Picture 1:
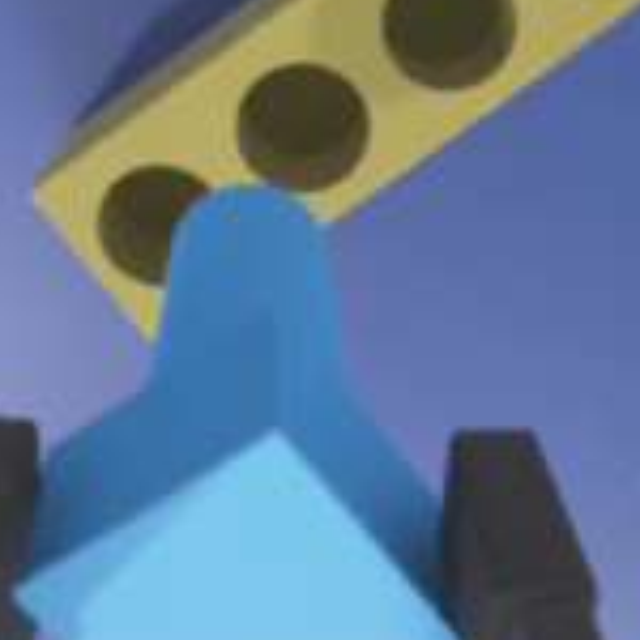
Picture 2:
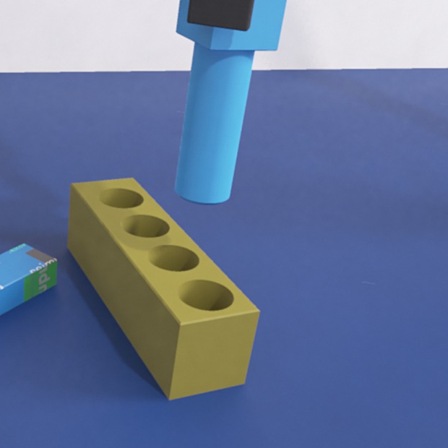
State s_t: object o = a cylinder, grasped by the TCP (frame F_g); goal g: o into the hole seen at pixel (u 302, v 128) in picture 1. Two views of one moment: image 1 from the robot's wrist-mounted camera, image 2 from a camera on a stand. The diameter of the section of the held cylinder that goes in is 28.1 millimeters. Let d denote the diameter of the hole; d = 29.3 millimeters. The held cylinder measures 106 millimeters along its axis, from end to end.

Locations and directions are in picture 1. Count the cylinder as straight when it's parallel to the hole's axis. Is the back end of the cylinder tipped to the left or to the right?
right
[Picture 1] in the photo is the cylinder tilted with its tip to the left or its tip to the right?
left
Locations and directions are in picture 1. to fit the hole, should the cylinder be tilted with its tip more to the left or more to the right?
right
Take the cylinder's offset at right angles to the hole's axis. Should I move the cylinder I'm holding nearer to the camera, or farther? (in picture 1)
I should move it nearer.
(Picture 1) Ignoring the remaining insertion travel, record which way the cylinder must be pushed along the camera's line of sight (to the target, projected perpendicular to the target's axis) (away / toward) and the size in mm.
Toward, 12 mm
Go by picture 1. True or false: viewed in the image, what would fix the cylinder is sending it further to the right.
True
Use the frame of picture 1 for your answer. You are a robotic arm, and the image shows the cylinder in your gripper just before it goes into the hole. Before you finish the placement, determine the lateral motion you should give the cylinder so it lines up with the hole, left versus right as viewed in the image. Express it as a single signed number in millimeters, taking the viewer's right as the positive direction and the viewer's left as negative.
+8 mm
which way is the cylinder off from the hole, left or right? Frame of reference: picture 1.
left
